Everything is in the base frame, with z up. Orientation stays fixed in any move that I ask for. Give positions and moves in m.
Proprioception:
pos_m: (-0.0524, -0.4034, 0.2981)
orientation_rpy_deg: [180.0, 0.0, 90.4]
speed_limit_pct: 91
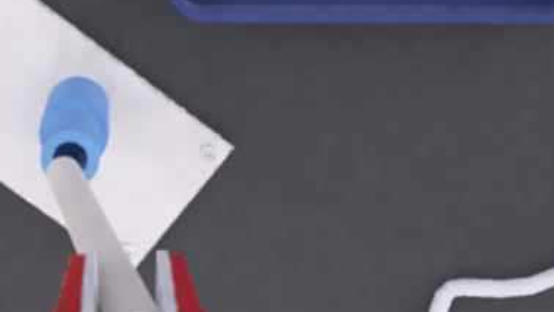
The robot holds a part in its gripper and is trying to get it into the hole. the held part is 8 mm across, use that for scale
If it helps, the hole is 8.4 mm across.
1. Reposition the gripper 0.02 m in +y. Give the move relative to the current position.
(0.0000, 0.0200, 0.0000)
